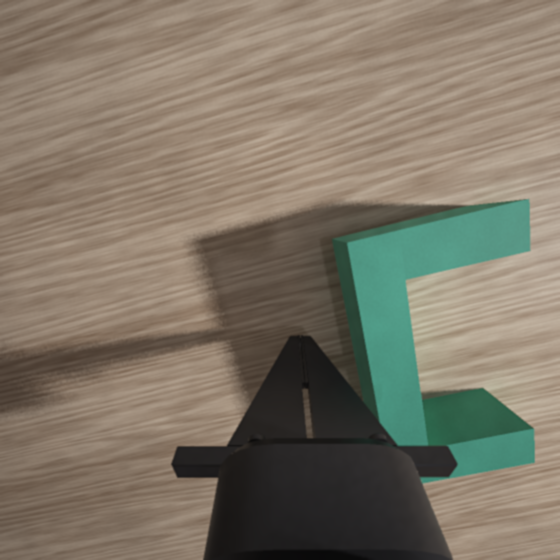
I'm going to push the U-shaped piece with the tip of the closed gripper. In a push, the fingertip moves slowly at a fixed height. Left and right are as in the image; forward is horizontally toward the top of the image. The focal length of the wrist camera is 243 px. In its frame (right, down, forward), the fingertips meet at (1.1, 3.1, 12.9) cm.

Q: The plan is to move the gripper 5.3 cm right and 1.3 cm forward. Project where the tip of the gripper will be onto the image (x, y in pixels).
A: (402, 315)

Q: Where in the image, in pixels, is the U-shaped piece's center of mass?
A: (412, 352)

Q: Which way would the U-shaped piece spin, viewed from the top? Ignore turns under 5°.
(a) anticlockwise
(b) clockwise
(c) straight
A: b

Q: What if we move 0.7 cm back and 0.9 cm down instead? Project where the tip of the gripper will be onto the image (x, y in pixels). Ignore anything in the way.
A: (298, 342)

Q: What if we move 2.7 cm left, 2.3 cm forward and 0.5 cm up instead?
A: (245, 298)
